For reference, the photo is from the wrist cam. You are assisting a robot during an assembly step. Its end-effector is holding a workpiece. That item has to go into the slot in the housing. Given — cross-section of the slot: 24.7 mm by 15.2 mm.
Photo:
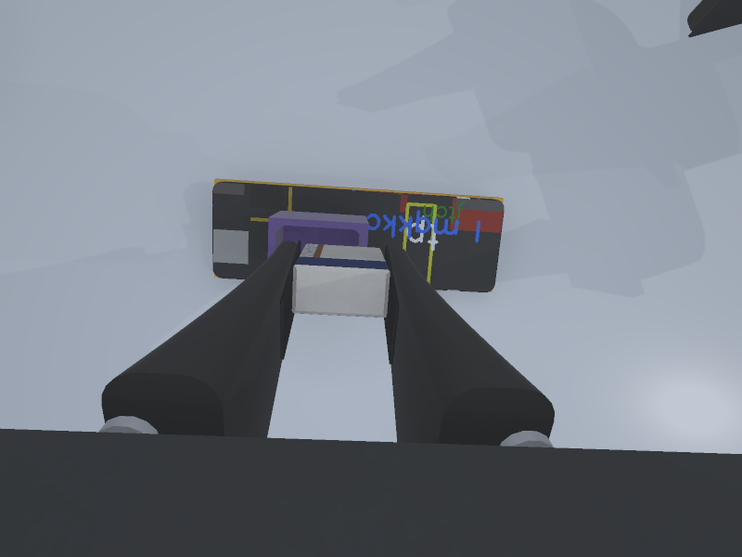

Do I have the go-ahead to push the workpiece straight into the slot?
Not yet. Move the workpiece 7 mm left. Then push it straight in.
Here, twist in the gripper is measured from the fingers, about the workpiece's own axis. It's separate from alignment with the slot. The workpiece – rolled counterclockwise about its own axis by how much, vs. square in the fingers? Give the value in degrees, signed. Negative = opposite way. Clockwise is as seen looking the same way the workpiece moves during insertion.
0
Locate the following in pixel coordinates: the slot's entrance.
(317, 253)
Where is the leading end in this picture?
(342, 264)
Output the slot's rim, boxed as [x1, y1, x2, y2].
[274, 224, 361, 281]
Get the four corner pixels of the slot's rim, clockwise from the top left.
(275, 224), (361, 230), (358, 281), (274, 276)
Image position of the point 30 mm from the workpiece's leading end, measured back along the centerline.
(340, 291)
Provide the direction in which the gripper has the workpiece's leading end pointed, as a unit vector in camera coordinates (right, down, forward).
[-0.05, -0.21, 0.98]
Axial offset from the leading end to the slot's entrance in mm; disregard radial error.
Hard to tell from nearly end-on: about 10 to 25 mm. A side view would settle it.
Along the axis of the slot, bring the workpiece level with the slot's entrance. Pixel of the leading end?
(342, 256)
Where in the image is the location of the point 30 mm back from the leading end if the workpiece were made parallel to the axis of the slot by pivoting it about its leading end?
(340, 291)
